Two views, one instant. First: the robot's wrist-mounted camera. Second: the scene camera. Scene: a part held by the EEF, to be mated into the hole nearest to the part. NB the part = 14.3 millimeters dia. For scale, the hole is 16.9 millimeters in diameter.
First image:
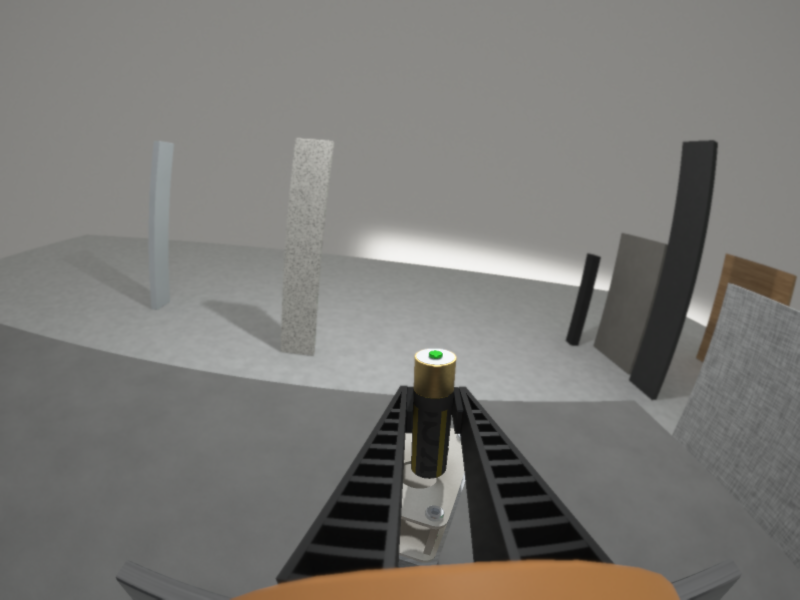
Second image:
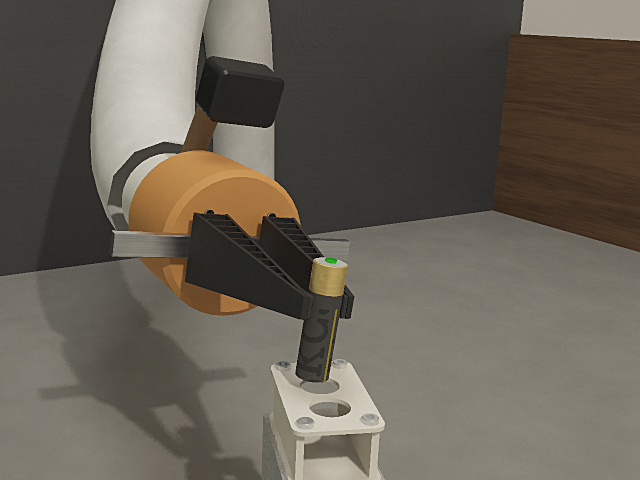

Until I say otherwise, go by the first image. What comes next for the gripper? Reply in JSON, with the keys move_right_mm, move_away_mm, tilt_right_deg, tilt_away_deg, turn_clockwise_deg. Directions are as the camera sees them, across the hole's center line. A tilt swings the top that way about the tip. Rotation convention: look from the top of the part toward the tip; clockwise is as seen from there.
{"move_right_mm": -3.9, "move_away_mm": -0.3, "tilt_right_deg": 7, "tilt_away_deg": 0, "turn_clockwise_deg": 0}

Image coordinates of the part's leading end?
(428, 467)

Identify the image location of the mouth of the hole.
(417, 474)

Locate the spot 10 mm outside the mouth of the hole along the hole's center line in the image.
(421, 456)

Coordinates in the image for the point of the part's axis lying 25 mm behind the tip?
(432, 417)

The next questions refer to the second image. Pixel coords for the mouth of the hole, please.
(319, 385)

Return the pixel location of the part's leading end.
(311, 376)

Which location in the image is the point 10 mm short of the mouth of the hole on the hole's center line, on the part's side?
(320, 363)

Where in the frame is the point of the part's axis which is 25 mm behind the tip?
(321, 320)

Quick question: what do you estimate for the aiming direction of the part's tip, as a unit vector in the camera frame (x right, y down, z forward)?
[-0.16, 0.96, 0.21]

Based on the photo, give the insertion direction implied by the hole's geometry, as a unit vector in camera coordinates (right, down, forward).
[-0.05, 0.96, 0.26]

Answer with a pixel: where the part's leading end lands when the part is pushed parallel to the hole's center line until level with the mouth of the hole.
(311, 386)

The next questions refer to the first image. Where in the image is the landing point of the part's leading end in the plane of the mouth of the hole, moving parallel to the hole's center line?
(426, 475)
